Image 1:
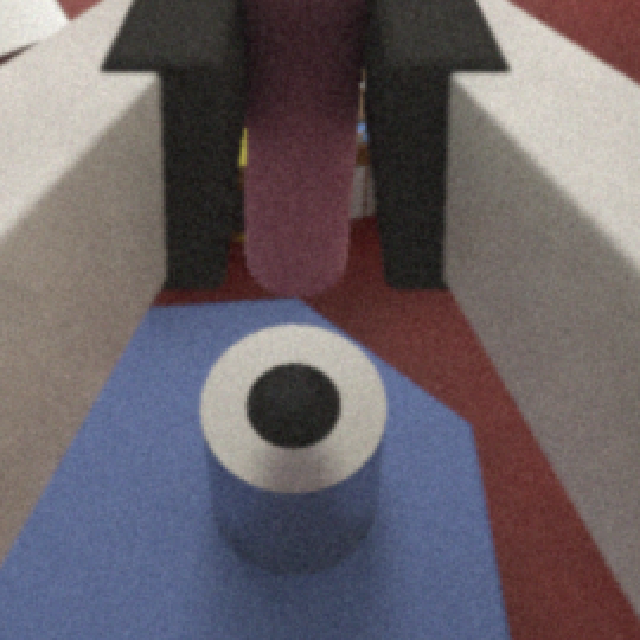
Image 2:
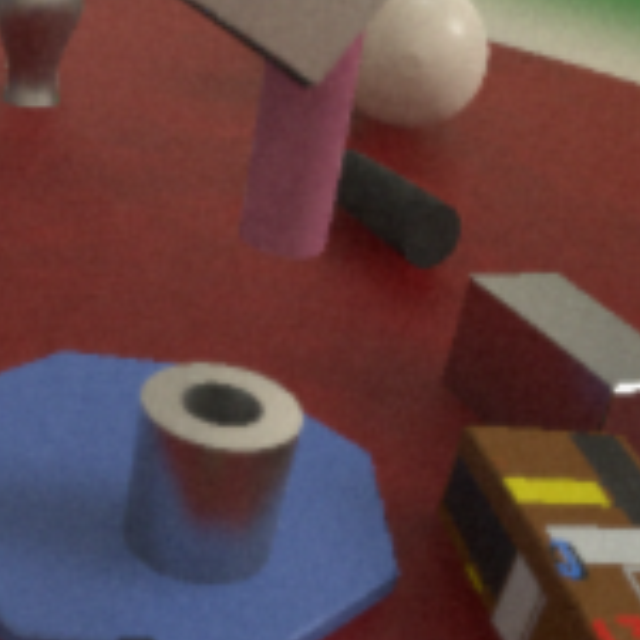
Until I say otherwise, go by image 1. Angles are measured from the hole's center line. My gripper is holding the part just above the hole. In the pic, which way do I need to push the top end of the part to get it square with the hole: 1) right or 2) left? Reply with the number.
2
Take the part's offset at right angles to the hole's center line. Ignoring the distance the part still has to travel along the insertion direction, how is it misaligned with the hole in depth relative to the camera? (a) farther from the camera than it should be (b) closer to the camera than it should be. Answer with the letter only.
a
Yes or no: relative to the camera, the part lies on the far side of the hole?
Yes
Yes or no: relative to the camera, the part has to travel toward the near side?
Yes
